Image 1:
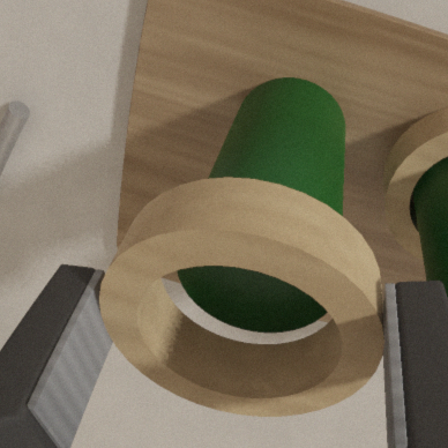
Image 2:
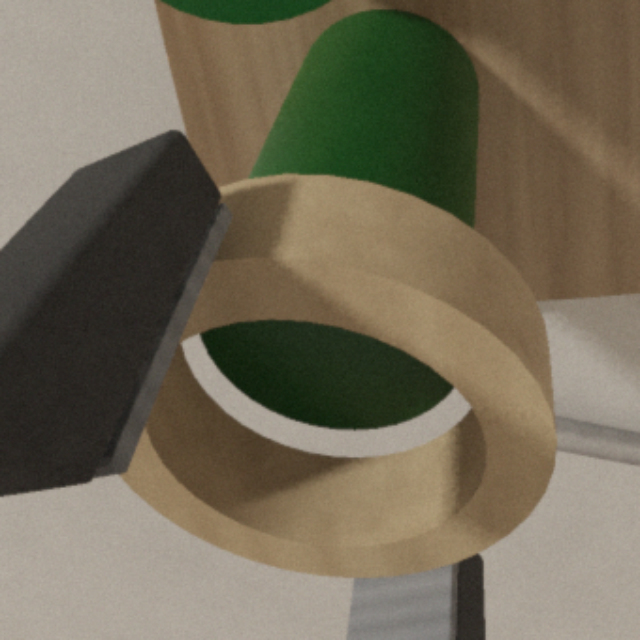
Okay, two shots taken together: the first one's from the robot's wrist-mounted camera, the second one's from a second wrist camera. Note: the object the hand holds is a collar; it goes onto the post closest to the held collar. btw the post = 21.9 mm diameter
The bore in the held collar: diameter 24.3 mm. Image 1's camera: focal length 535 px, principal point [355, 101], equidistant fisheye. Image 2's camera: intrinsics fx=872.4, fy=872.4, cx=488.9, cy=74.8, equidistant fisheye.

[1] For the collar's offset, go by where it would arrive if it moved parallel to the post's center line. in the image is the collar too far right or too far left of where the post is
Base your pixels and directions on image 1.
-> too far left
